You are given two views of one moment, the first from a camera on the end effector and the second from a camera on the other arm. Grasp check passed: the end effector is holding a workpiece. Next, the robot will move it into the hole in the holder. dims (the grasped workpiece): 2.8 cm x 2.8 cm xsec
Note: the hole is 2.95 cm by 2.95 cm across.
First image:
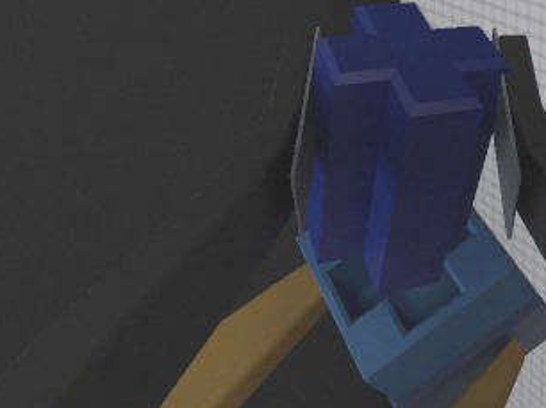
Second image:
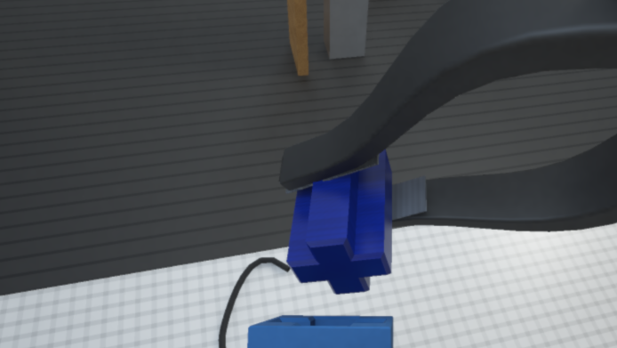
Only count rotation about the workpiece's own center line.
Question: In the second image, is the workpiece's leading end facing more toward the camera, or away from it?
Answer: Toward

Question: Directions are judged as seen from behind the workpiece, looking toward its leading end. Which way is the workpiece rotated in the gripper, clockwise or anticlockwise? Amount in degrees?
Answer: 19° anticlockwise

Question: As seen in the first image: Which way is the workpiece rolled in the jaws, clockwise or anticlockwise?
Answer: Anticlockwise
